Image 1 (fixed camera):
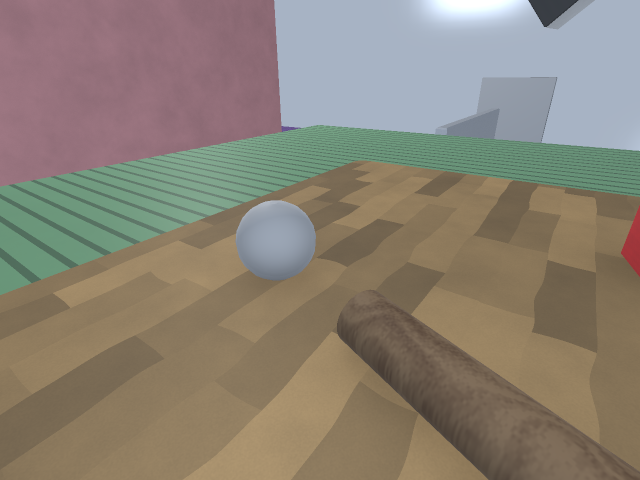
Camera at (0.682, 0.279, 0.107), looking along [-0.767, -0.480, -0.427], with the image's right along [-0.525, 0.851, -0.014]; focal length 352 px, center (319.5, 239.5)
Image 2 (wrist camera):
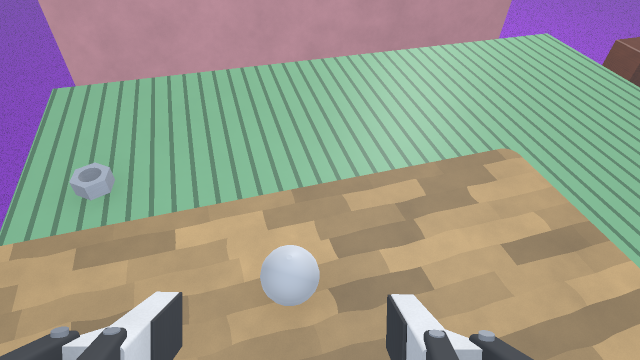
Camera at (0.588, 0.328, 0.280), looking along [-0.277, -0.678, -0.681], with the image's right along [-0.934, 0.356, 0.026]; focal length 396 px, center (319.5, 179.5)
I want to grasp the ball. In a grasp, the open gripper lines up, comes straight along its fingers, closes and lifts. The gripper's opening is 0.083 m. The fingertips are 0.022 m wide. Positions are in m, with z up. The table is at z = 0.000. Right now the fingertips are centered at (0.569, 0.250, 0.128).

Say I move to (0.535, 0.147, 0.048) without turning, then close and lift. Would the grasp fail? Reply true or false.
true

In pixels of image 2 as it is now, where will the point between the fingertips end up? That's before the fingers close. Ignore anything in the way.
(292, 235)

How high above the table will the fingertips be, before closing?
0.048 m

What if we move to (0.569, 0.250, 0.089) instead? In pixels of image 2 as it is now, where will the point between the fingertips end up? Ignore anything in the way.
(287, 359)

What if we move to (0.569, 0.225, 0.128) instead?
(268, 269)

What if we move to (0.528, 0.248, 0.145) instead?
(378, 260)

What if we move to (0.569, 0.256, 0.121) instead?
(290, 341)
